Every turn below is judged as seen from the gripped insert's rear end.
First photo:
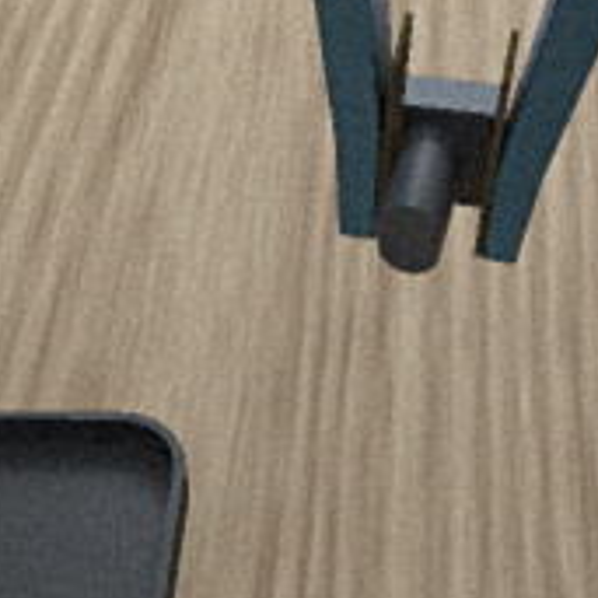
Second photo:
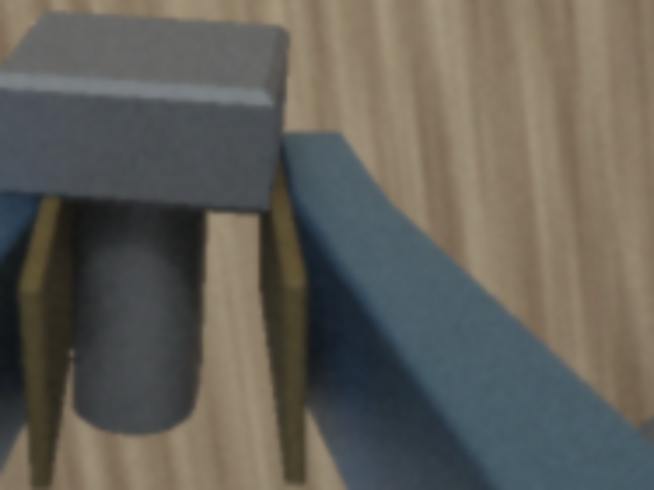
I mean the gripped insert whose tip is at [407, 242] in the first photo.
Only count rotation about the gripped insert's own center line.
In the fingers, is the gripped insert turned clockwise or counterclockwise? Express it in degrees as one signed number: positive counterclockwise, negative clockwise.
-7
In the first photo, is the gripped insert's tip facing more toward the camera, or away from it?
toward
